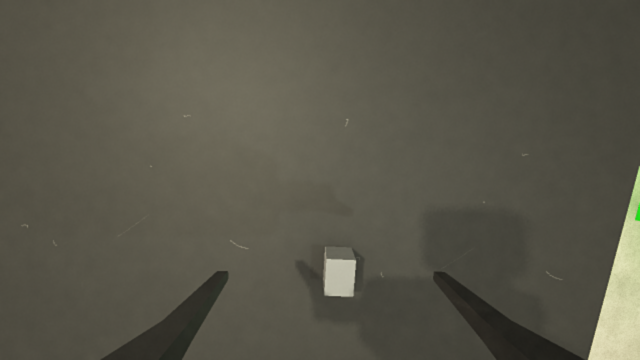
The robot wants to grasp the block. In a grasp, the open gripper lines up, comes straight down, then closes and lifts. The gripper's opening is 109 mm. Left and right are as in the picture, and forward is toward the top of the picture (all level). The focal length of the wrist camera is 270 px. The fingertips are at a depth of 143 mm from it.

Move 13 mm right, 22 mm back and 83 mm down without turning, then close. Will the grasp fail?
No
